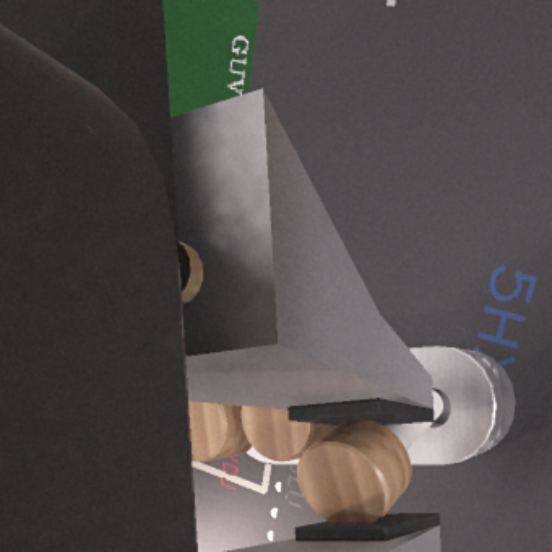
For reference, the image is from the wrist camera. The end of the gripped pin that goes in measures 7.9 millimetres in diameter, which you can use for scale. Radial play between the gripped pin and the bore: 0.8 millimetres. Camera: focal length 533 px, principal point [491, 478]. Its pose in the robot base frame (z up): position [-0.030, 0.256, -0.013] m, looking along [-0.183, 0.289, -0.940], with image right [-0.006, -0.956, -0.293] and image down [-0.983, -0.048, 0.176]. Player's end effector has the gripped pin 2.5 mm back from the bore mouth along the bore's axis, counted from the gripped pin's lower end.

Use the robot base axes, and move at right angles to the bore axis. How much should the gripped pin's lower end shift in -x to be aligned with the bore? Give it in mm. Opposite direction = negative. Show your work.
Move down in the image ≈ 1.2 mm, along [-0.99, -0.12, 0.00]
Move away from the camera ≈ -0.1 mm, along [-0.12, 0.99, 0.00]
x: 1.2 × -0.99 + -0.1 × -0.12 = -1.2 mm
Answer: 1.2

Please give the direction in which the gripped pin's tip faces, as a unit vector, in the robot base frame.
[0.31, 0.02, -0.95]

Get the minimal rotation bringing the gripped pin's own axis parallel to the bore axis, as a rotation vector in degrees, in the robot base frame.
[-1, 18, 0]

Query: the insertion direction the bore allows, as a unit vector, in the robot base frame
[0.00, 0.00, -1.00]

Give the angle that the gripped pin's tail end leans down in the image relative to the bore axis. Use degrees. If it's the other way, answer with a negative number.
18
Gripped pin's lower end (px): [427, 403]
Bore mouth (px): [432, 408]
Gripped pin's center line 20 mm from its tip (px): [392, 437]
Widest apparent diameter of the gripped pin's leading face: 34 px
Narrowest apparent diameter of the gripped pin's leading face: 28 px
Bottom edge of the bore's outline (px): [435, 427]
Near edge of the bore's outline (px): [450, 405]
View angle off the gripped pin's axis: 30 degrees
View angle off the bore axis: 24 degrees
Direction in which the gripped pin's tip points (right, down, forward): [0.26, -0.47, 0.84]
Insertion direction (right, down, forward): [0.29, -0.18, 0.94]
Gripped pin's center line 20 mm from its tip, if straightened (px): [387, 408]
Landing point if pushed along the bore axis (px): [431, 403]
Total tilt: 18 degrees
